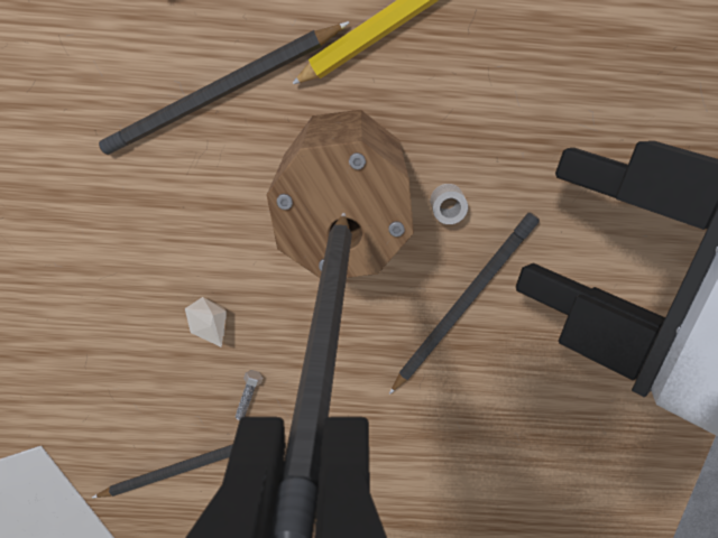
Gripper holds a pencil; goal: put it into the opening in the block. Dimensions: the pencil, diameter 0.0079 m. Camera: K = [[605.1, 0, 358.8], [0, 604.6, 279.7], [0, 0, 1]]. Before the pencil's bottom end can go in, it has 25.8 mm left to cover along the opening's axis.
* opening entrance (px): (345, 234)
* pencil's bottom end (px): (343, 213)
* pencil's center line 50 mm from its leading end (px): (331, 288)
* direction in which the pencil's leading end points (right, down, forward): [0.05, -0.53, 0.84]
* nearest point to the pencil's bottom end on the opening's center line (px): (343, 259)
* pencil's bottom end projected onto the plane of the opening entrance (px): (345, 191)
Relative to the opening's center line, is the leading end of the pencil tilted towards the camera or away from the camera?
towards
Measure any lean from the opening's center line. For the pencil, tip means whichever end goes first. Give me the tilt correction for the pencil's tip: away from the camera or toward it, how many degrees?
Away from the camera, 6°
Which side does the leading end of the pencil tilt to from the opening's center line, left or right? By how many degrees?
right, 2°
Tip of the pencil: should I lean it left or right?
Left.
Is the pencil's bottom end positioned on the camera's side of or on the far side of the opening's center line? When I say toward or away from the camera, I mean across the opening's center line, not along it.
camera's side
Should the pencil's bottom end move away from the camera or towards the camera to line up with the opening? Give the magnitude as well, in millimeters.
away, 18.3 mm
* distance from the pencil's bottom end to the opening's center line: 18.4 mm
